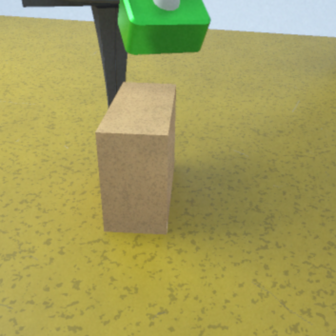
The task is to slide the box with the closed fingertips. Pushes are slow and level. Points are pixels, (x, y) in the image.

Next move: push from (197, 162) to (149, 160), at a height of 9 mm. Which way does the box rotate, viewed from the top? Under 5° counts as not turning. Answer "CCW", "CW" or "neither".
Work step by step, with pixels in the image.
In the image, it goes mostly left.
The center of mass is at (143, 151). Projected to the push's height, it's at (143, 182).
The push's line passes above the center of mass.
Pushing left, above the center of mass, turns it counterclockwise.
Answer: CCW
